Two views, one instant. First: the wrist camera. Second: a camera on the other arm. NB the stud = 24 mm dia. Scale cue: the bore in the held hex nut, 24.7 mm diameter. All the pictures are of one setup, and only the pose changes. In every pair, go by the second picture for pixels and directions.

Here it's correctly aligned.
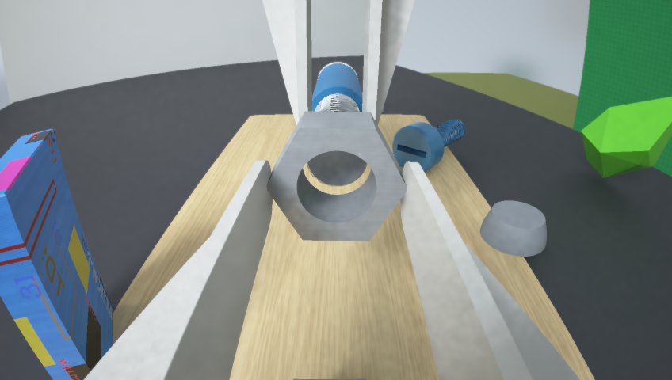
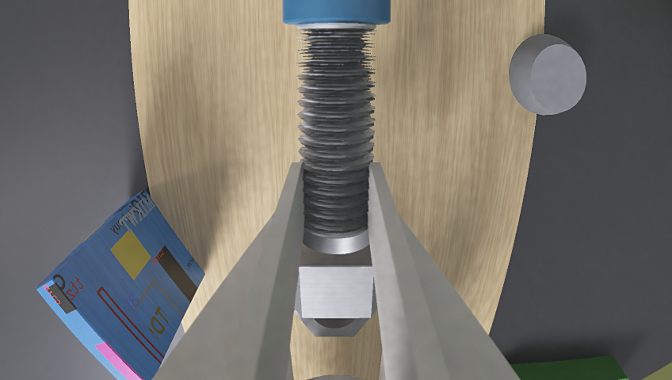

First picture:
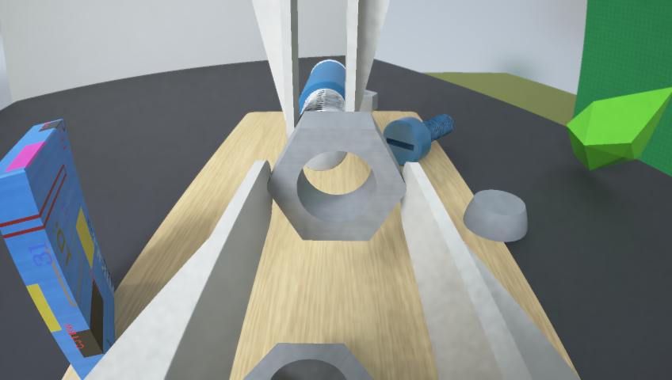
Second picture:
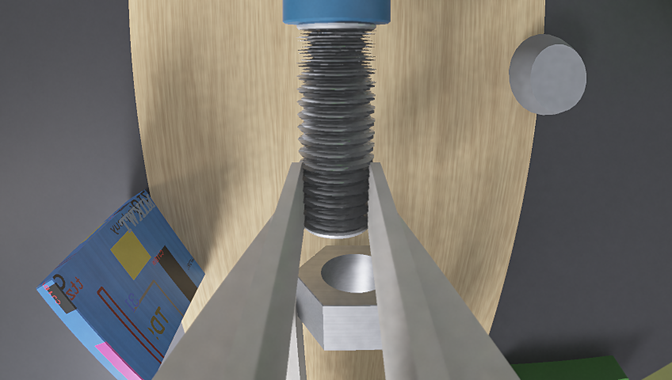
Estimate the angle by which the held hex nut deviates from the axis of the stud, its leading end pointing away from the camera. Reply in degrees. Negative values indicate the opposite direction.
0
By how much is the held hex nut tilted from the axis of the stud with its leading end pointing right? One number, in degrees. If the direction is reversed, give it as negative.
0

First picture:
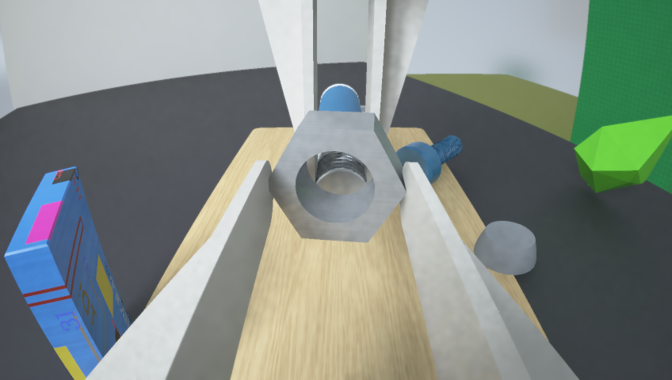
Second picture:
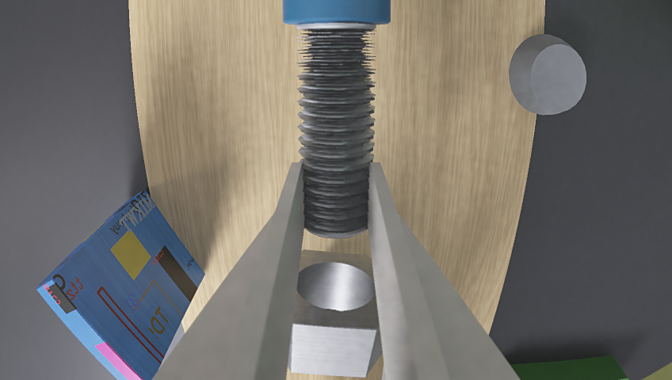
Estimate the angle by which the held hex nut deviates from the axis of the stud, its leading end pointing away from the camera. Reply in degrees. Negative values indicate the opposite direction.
0
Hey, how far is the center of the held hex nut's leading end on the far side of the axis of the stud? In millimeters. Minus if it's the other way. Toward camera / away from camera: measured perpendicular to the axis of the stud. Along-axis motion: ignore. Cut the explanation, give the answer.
-18.7
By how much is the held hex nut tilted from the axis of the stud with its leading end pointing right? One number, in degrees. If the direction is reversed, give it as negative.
6

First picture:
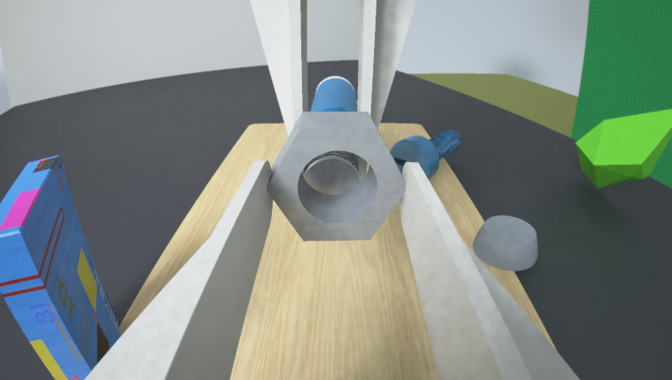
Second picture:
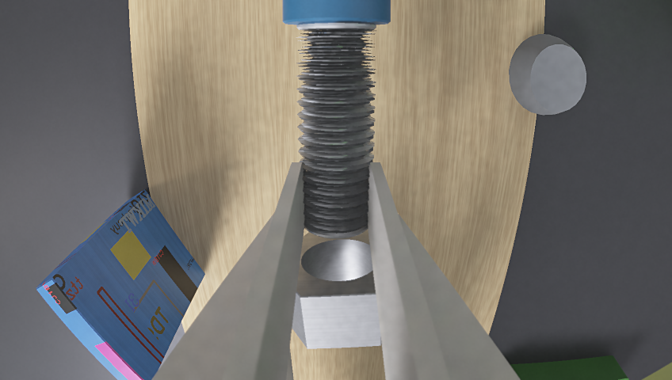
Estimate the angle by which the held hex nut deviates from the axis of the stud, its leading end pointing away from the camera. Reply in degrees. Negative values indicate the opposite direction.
0
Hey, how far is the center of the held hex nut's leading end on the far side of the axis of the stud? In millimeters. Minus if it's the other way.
-11.6
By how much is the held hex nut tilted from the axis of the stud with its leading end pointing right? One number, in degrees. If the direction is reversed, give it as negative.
-3

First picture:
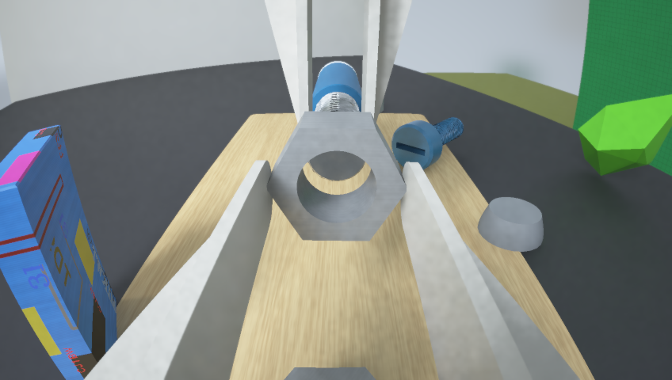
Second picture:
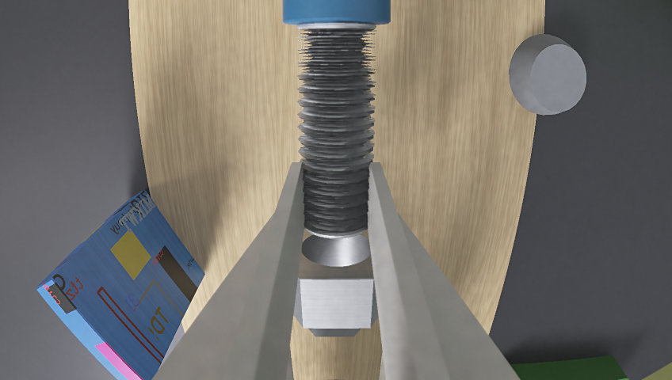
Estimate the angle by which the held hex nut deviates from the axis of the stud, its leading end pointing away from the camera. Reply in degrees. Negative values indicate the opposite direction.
0
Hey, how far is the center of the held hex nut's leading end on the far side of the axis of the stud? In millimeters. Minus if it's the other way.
0.1
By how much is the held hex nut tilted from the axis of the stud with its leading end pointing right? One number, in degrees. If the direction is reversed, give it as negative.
0

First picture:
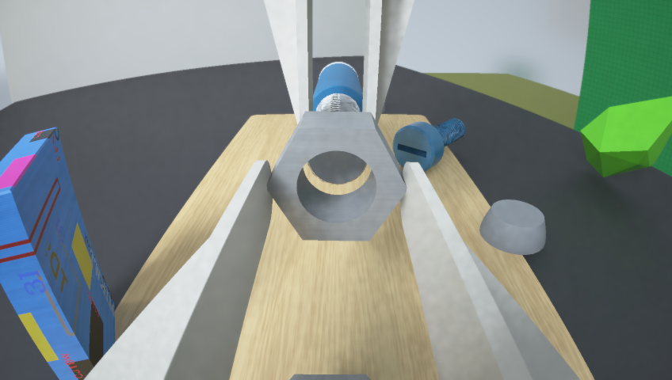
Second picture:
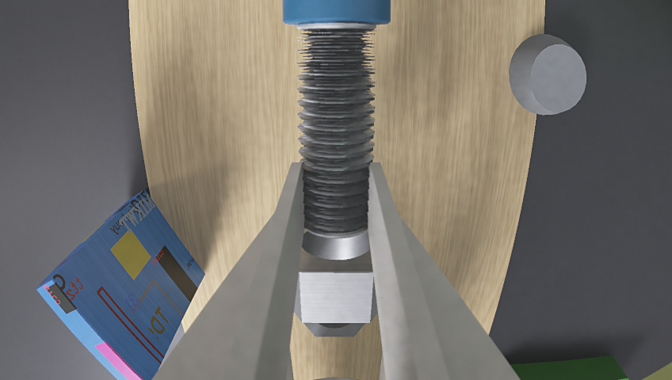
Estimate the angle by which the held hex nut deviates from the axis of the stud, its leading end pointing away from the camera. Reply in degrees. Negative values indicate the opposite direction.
0
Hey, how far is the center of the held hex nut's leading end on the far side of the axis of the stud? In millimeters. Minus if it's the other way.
-0.2
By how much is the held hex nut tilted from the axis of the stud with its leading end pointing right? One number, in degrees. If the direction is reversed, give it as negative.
0
